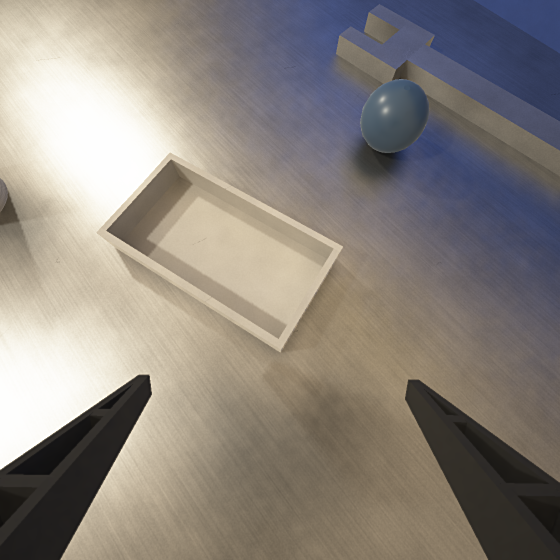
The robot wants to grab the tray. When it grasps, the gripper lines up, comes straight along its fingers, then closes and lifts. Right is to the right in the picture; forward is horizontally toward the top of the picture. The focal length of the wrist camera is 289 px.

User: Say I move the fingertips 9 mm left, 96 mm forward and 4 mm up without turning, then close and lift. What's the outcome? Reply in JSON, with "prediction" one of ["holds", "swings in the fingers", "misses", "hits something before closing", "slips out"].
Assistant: {"prediction": "misses"}

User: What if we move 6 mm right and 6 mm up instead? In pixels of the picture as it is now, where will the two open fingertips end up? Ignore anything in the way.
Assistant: (160, 385) and (428, 389)

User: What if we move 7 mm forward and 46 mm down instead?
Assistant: (186, 369) and (370, 372)

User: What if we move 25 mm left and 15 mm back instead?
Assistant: (79, 425) and (346, 429)
